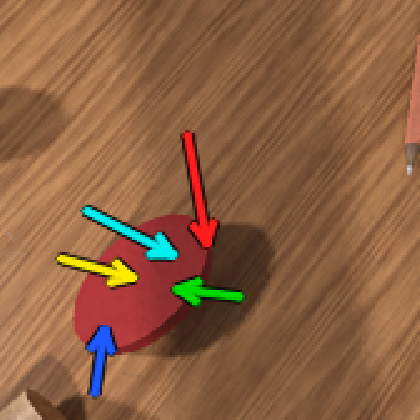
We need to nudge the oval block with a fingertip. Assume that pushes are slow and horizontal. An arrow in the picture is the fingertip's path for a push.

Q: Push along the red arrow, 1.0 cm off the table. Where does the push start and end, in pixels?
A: From (187, 134) to (207, 244)

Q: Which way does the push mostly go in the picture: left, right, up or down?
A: down

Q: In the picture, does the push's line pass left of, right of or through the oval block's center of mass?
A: Right of it

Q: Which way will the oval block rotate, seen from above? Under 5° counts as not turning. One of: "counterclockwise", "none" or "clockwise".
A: clockwise
